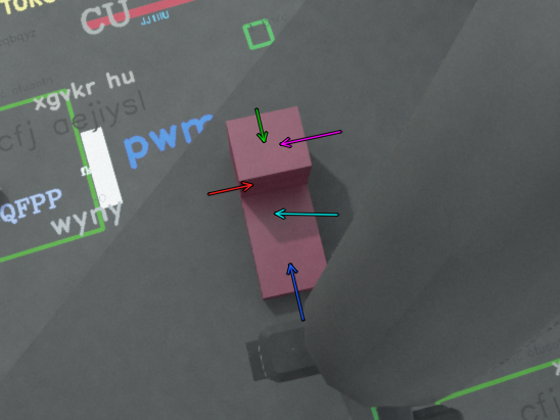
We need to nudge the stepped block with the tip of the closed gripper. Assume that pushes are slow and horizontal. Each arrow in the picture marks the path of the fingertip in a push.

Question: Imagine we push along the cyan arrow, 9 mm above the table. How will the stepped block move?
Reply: It slides, and turns clockwise by about 30° (seen from above).
